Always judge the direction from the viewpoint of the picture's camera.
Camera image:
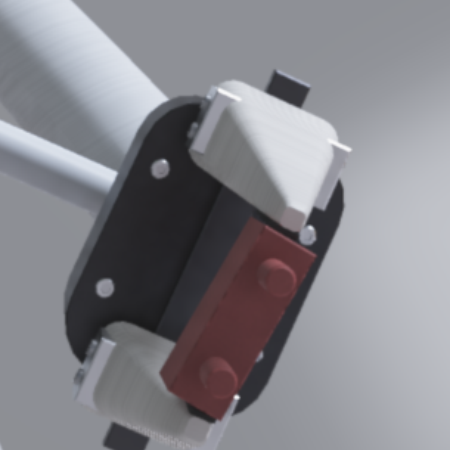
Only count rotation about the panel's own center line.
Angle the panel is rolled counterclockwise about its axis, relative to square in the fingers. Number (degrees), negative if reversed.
-6
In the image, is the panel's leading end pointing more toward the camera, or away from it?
toward
